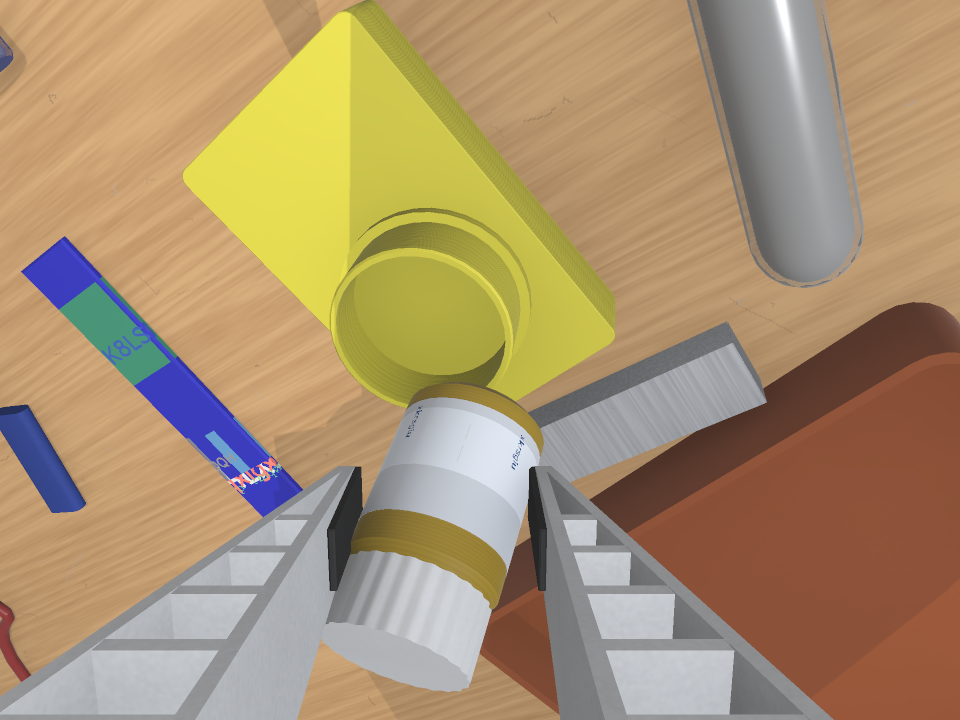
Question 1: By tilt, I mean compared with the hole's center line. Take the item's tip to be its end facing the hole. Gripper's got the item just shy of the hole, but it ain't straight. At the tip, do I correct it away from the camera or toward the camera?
Away
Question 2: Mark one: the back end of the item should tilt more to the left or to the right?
right
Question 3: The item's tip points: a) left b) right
b
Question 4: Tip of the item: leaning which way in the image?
Right
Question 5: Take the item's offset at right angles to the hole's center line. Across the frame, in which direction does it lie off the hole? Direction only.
right
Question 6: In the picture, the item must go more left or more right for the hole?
More left
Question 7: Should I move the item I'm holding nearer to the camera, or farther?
I should move it nearer.
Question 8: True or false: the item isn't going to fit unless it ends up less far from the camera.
True
